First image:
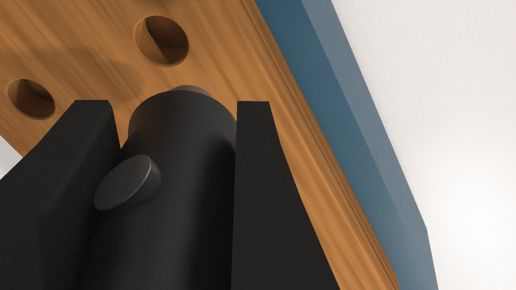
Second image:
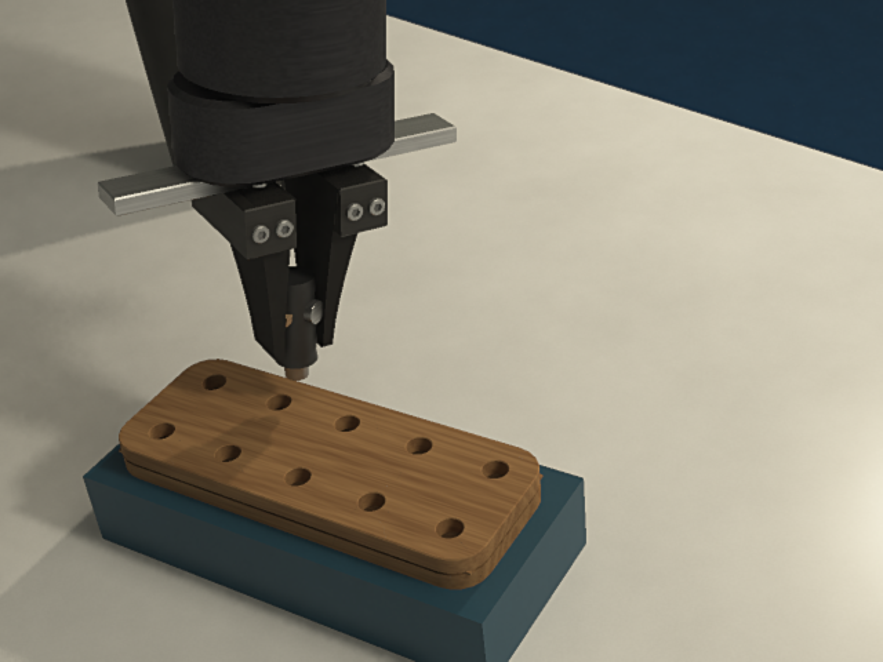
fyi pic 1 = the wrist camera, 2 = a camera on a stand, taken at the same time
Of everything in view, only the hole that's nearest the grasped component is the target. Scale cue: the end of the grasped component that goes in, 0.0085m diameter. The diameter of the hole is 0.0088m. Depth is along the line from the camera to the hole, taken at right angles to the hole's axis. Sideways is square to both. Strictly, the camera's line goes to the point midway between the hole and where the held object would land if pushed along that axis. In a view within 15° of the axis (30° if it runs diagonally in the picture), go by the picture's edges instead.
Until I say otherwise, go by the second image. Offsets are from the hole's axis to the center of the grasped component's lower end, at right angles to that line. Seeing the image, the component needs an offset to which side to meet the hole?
The left
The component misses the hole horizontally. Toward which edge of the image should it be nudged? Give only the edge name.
left
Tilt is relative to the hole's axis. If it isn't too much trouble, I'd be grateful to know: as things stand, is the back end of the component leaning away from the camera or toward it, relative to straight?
Away
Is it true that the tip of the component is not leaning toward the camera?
No
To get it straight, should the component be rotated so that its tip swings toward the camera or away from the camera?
Away from the camera
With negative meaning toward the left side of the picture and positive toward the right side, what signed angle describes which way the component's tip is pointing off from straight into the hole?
-7°
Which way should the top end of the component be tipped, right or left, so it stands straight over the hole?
It should be tipped left.
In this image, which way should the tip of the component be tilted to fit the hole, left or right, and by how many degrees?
Right, 7 degrees
